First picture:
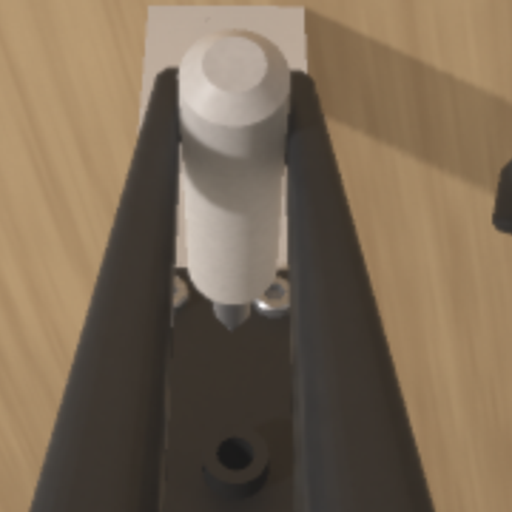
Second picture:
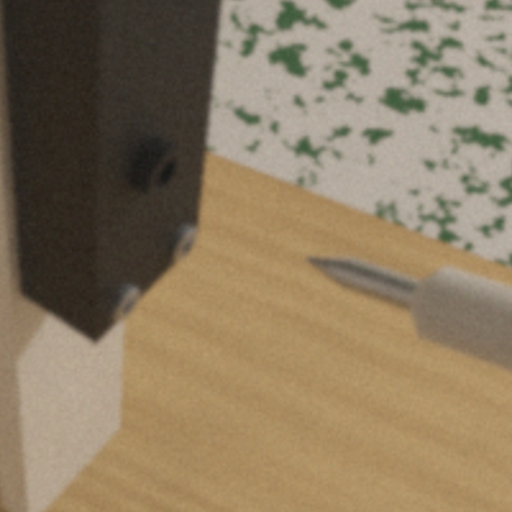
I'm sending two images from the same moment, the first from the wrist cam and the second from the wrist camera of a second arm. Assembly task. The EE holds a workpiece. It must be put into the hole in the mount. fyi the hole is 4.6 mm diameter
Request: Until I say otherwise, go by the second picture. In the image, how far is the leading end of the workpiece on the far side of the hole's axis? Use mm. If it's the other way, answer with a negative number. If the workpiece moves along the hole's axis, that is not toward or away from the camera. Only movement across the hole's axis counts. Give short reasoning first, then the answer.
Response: The second picture: leading end at (307, 258), hole at (166, 173)
The first picture: leading end at (232, 328), hole at (235, 453)
Let g be the gap along the axis, d the offset away from the second picture's camera, and s the offset downward in the second picture
s ≈ 0.3 mm
In the second picture it looks 21.1 mm out along the axis: 0.93 g + 0.37 d = 21.1
In the first picture it looks -0.5 mm across the axis (right is positive): -0.6 d + 0.8 s = -0.5
Solving: g = 22.2 mm, d = 1.2 mm
=> 1.2

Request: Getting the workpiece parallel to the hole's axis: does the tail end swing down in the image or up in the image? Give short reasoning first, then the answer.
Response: Leading end at (307, 258)
20 mm back along its center line: (447, 307)
If it were straight, that would be at (443, 338)
The difference has a component of 28.9 px up in the image
At about 8.31 px/mm, that's 28.9 / 8.31 = 3.5 mm
Its tail end leans asin(3.5 / 20) = 10° that way, so its leading end points down in the image
=> down

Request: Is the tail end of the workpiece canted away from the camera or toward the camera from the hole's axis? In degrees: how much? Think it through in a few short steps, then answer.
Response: If it were straight, the workpiece would be seen about 75° from end-on
It's seen about 62° from end-on
Its tail end leans 75 - 62 = 13° toward the camera, so its leading end points away from the camera
=> toward, 13°

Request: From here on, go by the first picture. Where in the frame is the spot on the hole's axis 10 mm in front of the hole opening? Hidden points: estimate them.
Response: (235, 403)

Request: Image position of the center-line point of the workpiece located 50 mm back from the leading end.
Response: (234, 111)

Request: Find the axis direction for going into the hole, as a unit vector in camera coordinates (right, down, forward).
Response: [0.02, 0.82, 0.58]

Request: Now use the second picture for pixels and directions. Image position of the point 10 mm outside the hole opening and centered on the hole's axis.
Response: (227, 209)

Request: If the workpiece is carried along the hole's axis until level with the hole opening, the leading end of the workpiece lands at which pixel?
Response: (168, 177)

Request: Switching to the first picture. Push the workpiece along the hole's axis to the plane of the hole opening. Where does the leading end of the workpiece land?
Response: (231, 445)
